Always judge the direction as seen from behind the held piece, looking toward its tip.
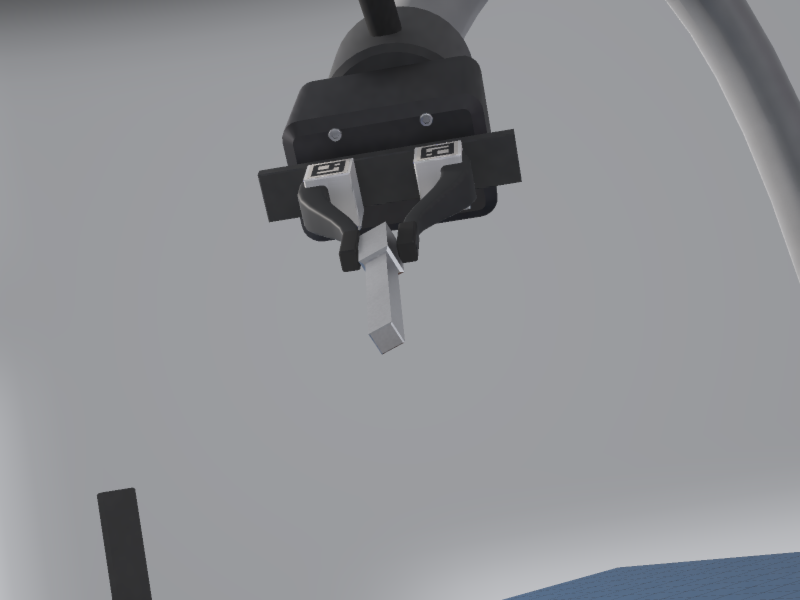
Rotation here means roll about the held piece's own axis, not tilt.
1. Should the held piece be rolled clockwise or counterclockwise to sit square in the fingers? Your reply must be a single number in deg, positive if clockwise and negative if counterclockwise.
-19.5
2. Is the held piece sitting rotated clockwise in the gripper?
Yes
